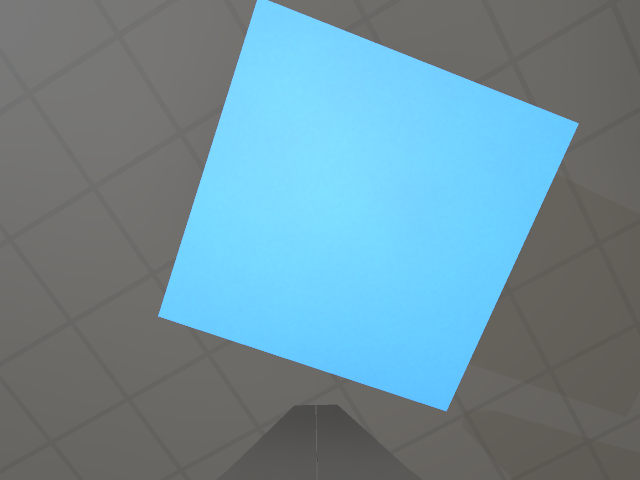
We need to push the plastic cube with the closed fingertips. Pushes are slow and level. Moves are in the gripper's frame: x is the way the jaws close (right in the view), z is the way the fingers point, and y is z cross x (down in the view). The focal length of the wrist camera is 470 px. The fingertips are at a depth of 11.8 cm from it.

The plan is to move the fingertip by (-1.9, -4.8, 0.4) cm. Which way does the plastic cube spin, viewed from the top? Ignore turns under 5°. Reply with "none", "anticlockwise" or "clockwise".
clockwise

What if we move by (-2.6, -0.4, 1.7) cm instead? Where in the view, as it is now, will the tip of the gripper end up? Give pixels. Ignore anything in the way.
(222, 365)

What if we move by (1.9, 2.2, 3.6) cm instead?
(373, 400)

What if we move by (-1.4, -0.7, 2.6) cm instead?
(268, 337)
